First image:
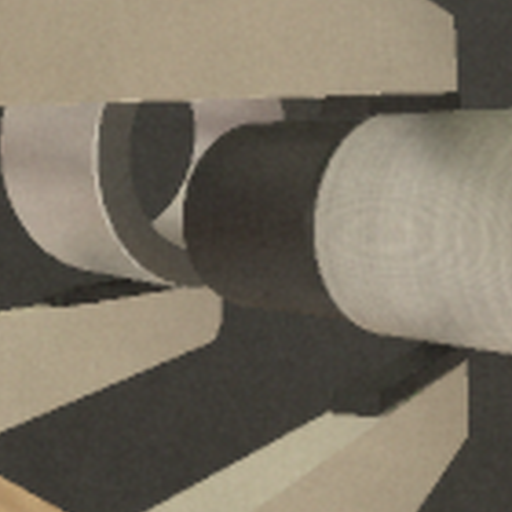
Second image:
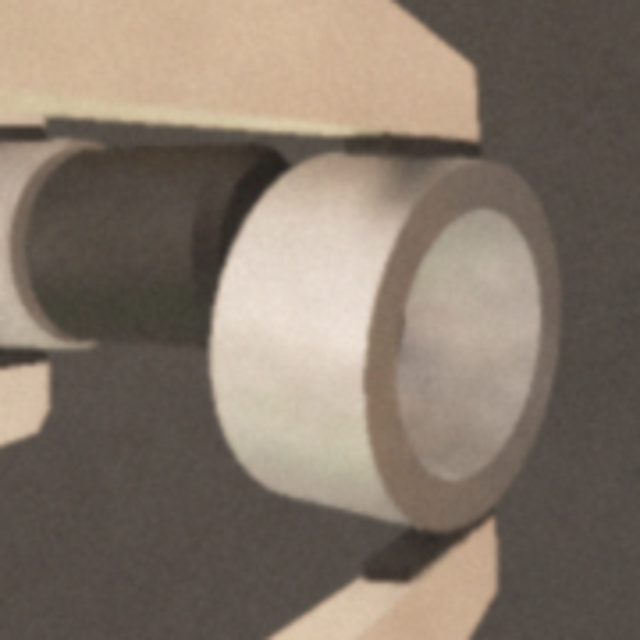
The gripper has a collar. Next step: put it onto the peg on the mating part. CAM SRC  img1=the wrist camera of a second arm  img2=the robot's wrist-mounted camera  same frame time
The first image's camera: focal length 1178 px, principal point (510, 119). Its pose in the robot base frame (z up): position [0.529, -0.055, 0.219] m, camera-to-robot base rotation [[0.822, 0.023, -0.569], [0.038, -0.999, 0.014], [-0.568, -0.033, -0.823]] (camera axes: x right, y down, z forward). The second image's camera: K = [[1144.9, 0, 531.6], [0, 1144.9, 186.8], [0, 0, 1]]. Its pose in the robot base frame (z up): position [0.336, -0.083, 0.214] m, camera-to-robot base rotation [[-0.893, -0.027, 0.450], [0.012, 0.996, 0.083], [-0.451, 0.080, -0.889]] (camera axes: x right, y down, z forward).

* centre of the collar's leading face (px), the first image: (213, 146)
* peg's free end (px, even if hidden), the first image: (250, 212)
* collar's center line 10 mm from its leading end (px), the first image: (160, 141)
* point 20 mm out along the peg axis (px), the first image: (158, 207)
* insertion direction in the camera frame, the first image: [0.77, -0.01, -0.64]
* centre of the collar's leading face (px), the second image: (333, 322)
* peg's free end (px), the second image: (272, 246)
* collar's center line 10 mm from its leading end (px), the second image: (409, 333)
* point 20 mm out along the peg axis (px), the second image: (434, 247)
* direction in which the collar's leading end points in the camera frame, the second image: [-0.87, -0.06, 0.48]
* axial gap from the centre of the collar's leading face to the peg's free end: 7.5 mm
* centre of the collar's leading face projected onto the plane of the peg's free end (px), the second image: (274, 320)
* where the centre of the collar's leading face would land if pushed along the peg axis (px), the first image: (249, 147)

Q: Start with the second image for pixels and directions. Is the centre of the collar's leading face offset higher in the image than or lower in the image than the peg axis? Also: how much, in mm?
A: 8.2 mm lower

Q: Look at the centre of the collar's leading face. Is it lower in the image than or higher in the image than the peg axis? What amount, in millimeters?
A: 8.2 mm lower

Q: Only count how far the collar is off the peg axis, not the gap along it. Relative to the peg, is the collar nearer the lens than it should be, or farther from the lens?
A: Farther

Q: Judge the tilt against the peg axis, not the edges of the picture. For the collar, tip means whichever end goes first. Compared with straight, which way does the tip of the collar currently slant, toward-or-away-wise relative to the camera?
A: Away from the camera

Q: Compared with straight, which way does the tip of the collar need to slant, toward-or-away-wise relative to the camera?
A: Toward the camera

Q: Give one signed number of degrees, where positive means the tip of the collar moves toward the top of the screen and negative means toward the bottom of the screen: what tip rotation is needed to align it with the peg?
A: -5

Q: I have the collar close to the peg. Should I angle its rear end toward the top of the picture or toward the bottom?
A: Top
